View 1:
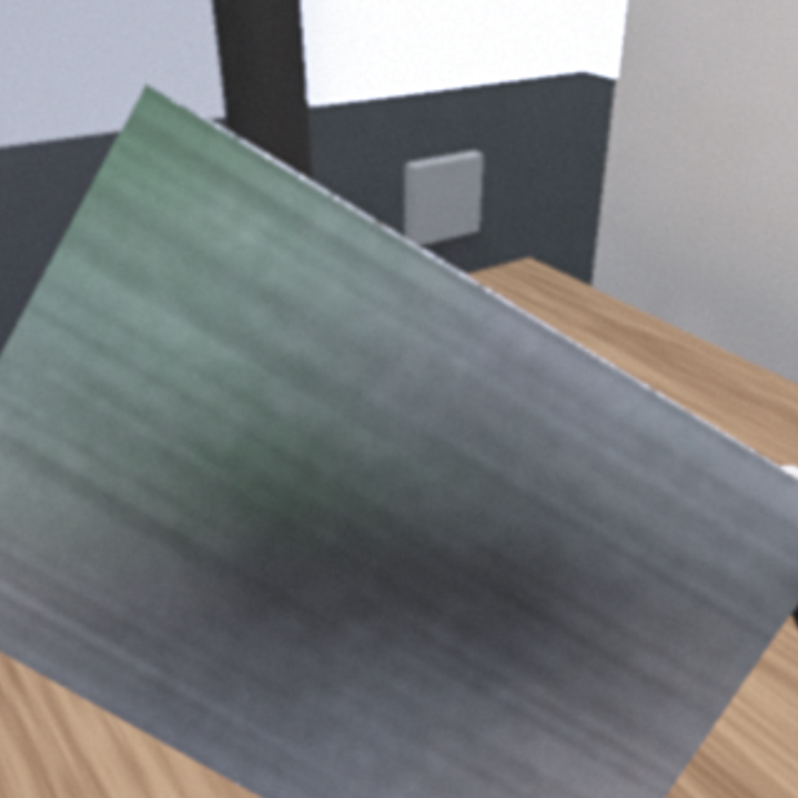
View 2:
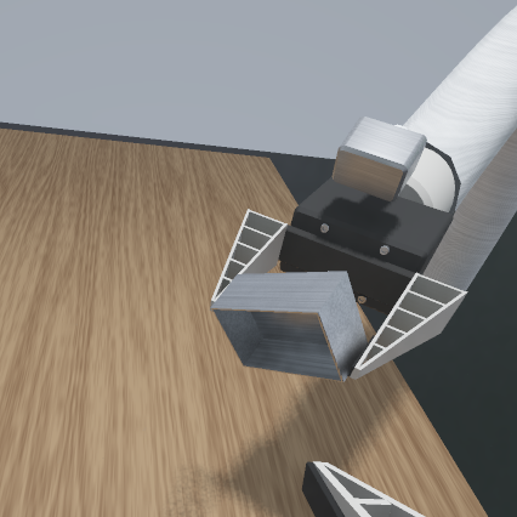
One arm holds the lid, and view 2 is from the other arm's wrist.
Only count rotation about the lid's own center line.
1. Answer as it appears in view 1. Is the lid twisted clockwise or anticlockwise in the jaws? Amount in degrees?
29° clockwise
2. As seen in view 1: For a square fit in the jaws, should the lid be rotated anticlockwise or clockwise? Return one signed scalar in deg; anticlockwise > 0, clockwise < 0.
+29
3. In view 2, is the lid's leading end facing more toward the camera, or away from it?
Toward
